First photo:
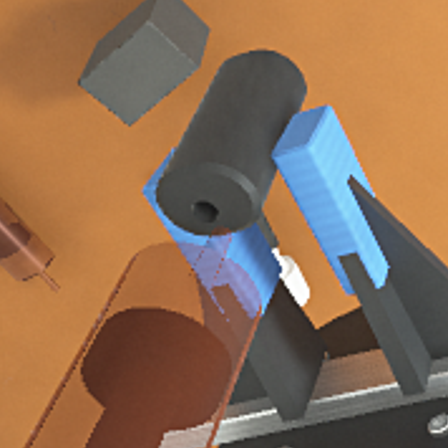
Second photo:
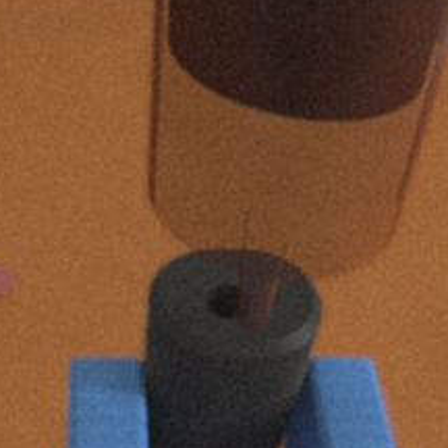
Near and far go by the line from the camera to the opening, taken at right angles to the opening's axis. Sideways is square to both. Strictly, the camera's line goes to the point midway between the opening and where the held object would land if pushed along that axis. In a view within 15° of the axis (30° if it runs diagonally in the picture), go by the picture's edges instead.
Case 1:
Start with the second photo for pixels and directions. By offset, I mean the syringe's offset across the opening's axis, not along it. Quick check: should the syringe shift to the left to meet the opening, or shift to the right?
It should shift to the left.

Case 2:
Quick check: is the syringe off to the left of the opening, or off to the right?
It's off to the right.

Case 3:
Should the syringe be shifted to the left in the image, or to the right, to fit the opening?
It should be shifted to the left.

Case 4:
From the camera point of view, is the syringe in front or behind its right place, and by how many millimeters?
In front, 3.1 mm

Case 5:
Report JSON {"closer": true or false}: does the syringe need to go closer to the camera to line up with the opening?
{"closer": false}
